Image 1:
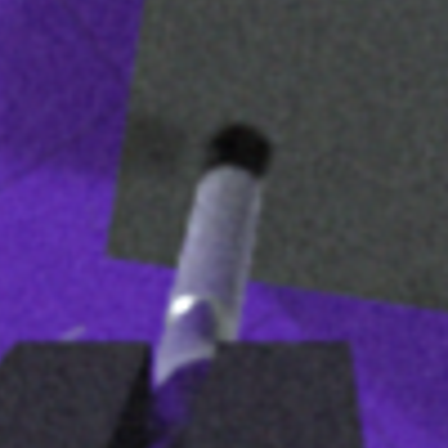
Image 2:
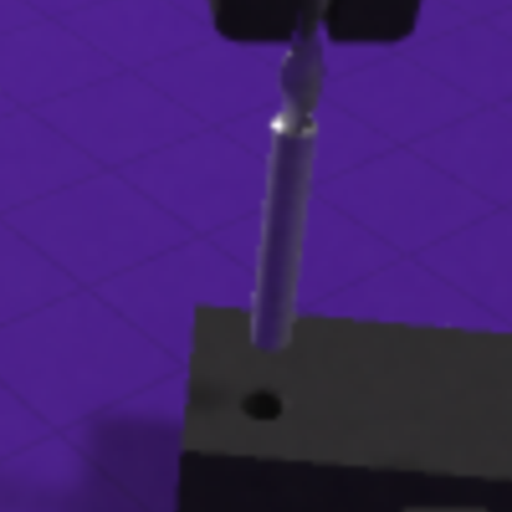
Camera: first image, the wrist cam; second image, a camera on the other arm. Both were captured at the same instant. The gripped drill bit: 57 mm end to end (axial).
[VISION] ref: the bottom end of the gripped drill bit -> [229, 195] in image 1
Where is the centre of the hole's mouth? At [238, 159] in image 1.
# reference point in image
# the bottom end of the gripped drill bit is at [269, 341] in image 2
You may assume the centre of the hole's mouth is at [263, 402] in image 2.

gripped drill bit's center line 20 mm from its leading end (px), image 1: [207, 299]
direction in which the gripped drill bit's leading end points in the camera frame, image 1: [0.00, -0.18, 0.98]
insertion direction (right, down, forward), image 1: [0.00, -0.18, 0.98]
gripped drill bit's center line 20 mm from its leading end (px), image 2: [289, 171]
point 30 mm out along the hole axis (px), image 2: [293, 152]
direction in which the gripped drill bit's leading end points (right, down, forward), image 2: [-0.09, 0.82, 0.56]
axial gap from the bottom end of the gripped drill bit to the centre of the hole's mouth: 8.0 mm
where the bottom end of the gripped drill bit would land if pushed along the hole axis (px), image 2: [262, 403]
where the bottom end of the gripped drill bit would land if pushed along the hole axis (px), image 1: [236, 160]

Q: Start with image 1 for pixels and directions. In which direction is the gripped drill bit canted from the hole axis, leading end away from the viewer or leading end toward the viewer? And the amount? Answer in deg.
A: 0°

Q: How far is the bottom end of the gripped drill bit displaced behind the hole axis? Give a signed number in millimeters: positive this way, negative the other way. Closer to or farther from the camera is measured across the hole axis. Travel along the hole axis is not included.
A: 0.1

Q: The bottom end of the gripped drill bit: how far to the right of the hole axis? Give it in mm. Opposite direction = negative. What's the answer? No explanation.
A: -0.1
